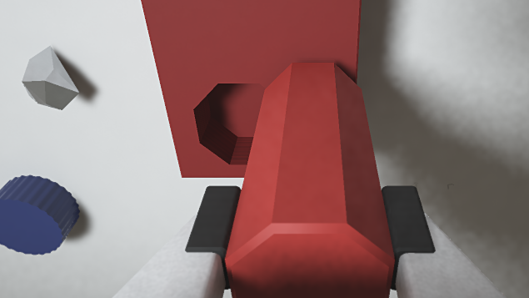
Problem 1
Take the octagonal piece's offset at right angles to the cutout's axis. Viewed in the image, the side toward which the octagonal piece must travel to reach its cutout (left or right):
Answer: Left
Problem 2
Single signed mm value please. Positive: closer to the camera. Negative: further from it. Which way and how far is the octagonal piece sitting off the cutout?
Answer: 14.4
